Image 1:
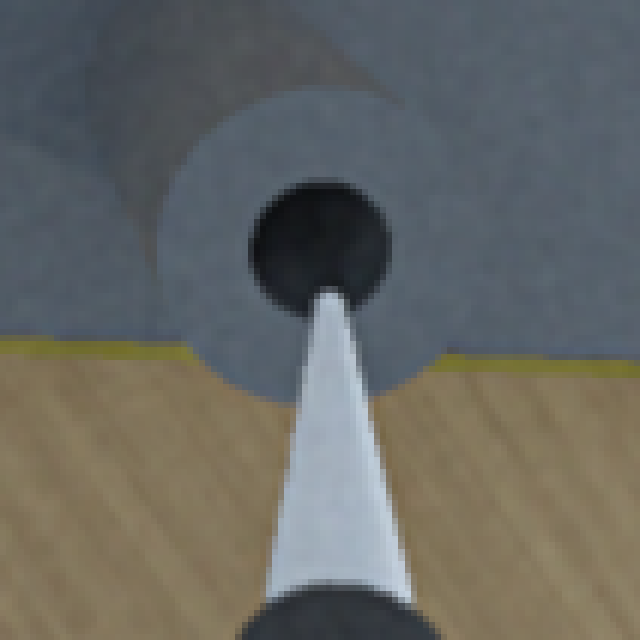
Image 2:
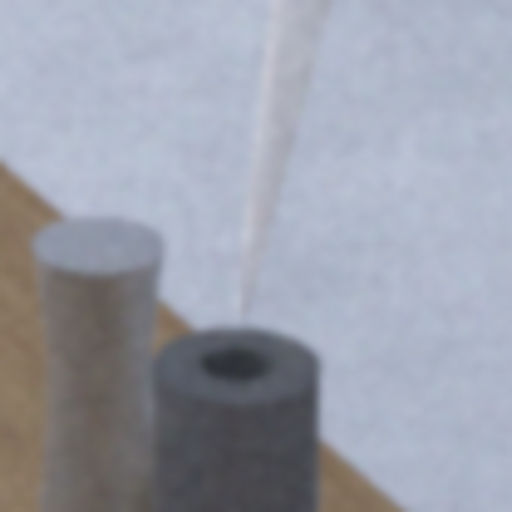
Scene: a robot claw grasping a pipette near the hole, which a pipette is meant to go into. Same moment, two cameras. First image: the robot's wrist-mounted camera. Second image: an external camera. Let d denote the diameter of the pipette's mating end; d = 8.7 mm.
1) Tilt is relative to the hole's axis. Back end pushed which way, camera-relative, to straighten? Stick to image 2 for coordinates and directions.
Toward the camera.
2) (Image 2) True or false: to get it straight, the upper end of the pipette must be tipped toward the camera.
True
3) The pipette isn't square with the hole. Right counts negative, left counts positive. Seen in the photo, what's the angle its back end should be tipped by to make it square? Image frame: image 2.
9°
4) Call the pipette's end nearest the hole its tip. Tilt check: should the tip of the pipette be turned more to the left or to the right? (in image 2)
right
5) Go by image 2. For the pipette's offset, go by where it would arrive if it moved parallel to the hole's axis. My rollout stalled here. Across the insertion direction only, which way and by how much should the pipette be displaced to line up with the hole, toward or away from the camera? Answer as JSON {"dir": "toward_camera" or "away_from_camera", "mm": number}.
{"dir": "toward_camera", "mm": 2.5}
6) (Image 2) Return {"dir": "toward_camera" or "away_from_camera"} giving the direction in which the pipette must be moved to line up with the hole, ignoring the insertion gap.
{"dir": "toward_camera"}
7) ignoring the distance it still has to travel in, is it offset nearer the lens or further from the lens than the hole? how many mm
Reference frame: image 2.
further from the lens, 2.5 mm
